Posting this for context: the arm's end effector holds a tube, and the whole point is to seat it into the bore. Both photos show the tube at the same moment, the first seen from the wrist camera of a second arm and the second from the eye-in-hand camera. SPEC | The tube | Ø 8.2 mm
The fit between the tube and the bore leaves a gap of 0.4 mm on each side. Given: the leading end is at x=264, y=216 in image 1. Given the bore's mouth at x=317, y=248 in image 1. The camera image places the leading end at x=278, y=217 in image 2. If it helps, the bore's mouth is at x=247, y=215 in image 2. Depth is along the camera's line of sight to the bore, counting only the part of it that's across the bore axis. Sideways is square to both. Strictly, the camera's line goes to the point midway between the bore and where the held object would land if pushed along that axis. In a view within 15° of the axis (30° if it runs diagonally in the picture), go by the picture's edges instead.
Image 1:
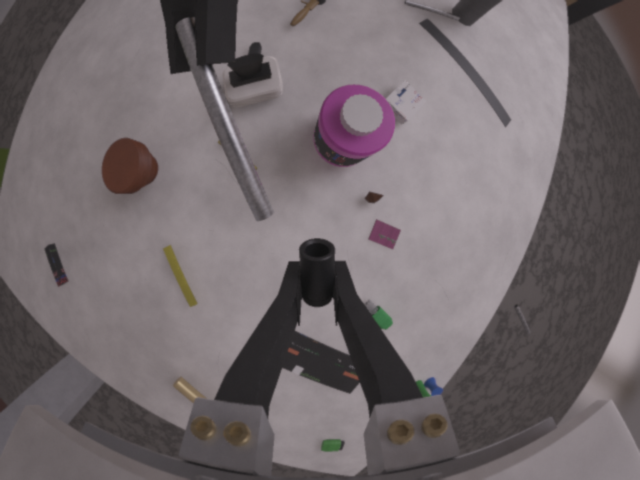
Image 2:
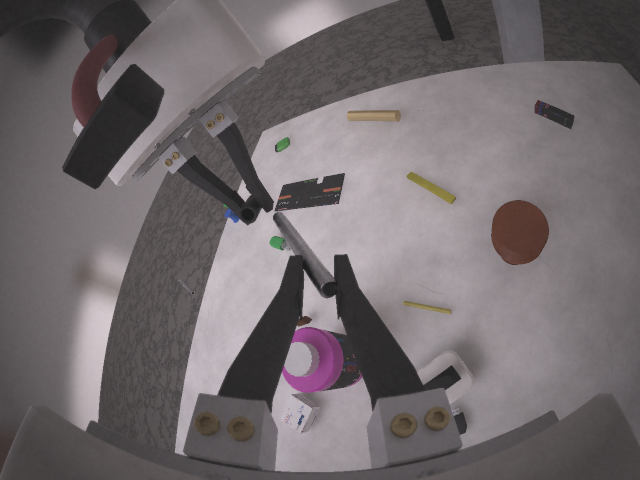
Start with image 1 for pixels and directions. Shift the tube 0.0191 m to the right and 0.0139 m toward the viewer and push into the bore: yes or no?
No. Tilt the tube's rear end 18° to the right and 10° toward the viewer, pivoting on its leading end. Then make that move, and guide it straight in.
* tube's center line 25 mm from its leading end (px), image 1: x=239, y=158
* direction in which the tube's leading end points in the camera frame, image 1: [0.33, 0.83, 0.45]
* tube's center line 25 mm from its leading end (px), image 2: x=288, y=231
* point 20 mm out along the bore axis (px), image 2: x=240, y=227
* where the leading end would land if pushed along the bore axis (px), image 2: x=280, y=213
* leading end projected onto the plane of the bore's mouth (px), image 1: x=267, y=231
